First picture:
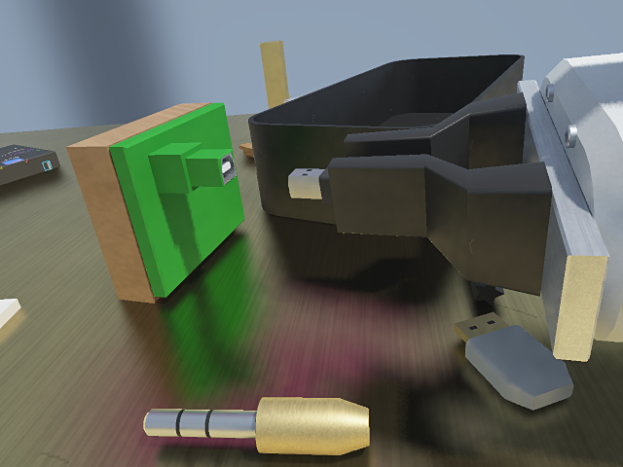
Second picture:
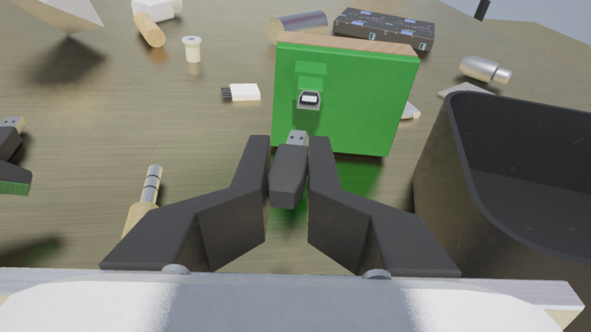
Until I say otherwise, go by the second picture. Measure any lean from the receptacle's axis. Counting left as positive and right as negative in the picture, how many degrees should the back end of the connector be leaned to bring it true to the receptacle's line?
-7°

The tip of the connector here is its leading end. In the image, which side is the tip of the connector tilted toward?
Right

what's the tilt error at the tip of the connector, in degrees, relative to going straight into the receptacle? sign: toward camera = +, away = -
-3°

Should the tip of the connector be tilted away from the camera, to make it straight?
No

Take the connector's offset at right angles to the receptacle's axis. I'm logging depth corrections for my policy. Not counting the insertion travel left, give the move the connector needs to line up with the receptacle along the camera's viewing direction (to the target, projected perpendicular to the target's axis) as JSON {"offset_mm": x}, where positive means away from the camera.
{"offset_mm": -3.2}

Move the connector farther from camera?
No

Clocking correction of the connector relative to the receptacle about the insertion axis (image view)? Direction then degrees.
CW 5 deg

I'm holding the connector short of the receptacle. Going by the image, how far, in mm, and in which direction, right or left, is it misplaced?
4.2 mm, left

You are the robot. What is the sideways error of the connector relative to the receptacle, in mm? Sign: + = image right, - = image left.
-4.2 mm
